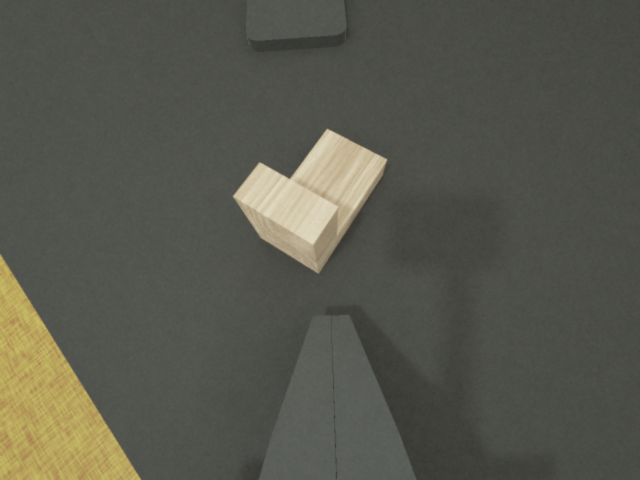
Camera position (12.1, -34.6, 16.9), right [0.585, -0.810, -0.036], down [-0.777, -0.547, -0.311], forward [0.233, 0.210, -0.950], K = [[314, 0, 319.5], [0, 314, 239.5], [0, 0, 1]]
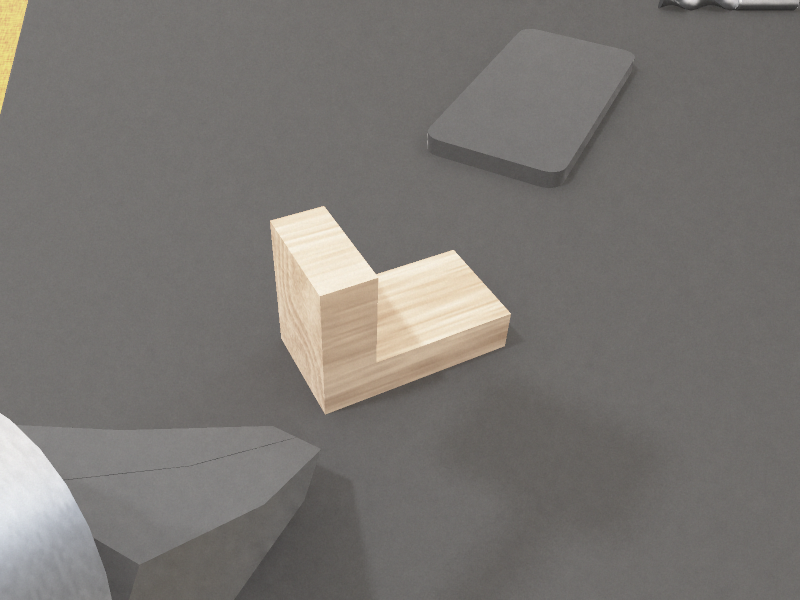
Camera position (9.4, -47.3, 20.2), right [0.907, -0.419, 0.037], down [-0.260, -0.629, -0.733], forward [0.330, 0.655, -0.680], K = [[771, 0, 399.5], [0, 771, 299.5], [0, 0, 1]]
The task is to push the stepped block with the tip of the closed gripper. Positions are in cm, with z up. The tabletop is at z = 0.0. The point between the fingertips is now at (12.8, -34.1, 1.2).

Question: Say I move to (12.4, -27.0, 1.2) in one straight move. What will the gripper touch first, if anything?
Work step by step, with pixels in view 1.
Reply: Path of the gripper's tip: (331, 324) to (217, 248)
Height above the table: 1.2 cm to 1.2 cm
Nothing is in the way.
Answer: Nothing

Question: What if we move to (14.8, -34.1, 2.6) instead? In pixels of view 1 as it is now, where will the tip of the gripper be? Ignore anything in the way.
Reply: (357, 284)

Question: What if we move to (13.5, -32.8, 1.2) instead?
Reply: (318, 297)

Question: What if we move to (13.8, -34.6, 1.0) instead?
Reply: (352, 312)
